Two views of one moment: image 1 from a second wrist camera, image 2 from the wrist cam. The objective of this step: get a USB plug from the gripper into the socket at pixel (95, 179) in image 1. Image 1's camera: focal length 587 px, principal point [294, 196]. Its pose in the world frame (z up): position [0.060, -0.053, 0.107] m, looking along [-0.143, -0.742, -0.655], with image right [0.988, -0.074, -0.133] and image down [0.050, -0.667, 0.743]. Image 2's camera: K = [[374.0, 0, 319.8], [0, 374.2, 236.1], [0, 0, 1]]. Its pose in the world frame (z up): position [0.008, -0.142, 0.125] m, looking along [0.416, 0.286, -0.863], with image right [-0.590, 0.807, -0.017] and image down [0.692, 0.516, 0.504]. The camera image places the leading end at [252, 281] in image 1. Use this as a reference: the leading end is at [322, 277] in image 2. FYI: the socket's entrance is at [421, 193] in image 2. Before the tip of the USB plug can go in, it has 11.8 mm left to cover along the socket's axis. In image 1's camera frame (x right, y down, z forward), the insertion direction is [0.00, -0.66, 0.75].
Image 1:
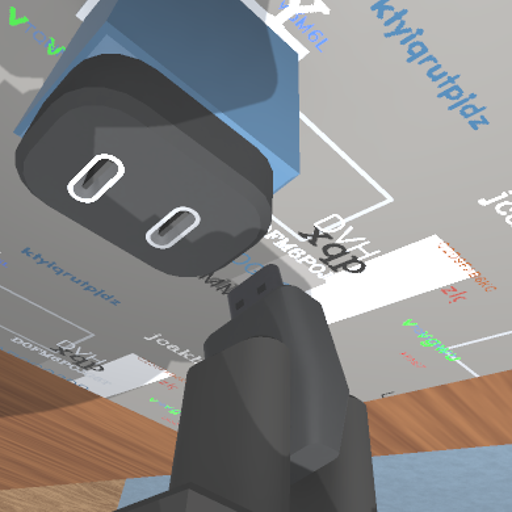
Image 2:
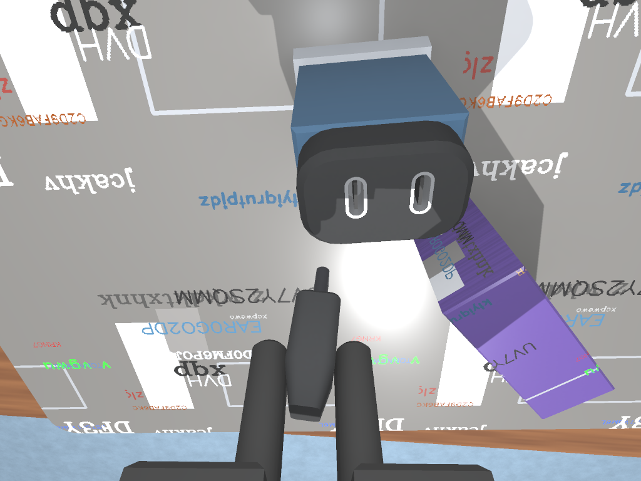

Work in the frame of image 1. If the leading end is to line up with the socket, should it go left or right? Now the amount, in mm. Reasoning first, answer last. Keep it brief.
Leading end at [252, 281], socket at [95, 179]
Gap along the axis ≈ 11.8 mm
Pushed straight in, it lands at [257, 219]
Its miss has a component of 166.5 px right
Scale that way ≈ 7.18 px/mm
Offset = 166.5 / 7.18 = 23.2 mm
Final answer: 23.2 mm left
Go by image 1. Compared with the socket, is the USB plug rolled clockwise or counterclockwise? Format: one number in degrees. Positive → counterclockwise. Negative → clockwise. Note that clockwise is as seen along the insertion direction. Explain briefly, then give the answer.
Across its leading end, its midline runs from [229, 298] to [276, 264]
Matched to the socket, that would run from [232, 300] to [274, 262]
So it's rolled about 7° clockwise
Final answer: -7
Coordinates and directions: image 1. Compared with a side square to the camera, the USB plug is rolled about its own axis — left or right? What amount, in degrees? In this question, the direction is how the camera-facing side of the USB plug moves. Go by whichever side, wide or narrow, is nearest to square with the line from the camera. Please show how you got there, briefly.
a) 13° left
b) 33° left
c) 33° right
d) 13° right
Across its leading end, its midline runs from [229, 298] to [276, 264]
Square to the camera, that would run from [222, 288] to [283, 274]
So it's rolled about 33° left
Final answer: b
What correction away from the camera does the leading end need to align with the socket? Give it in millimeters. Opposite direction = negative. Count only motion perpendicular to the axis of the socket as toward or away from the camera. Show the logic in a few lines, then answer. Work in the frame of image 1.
Image 1: leading end at [252, 281], socket at [95, 179]
Image 2: leading end at [322, 277], socket at [421, 193]
Let g be the gap along the axis, d the offset away from image 1's camera, and s the offset to the right in image 1
s ≈ 23.2 mm
In image 1 it looks 5.4 mm out along the axis: 0.68 g + 0.72 d - 0.15 s = 5.4
In image 2 it looks 8.9 mm out along the axis: 0.61 g - 0.79 d + 0.11 s = 8.9
Solving: g = 11.9 mm, d = 1.1 mm
Final answer: -1.1
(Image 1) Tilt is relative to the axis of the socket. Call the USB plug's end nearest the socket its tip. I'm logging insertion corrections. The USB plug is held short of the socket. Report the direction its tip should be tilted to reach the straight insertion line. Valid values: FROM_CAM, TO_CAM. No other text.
TO_CAM
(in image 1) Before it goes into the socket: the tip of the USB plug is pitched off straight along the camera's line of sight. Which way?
Away from the lens
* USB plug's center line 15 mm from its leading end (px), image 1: [274, 379]
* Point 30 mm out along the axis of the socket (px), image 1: [17, 371]
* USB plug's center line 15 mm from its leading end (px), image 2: [313, 350]
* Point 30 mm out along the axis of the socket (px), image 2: [465, 315]
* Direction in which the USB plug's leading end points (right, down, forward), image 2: [0.12, -0.78, 0.62]
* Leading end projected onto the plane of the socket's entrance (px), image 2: [322, 238]
